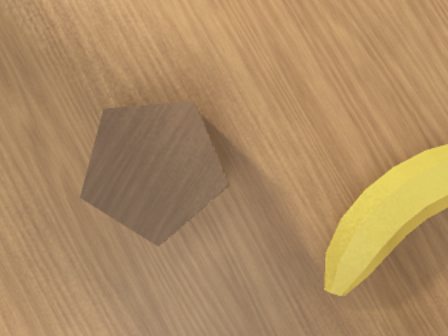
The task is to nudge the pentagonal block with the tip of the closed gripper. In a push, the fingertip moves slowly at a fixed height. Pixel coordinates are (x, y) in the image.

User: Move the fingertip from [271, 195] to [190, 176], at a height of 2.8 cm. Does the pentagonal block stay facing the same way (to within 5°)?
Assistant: Yes.
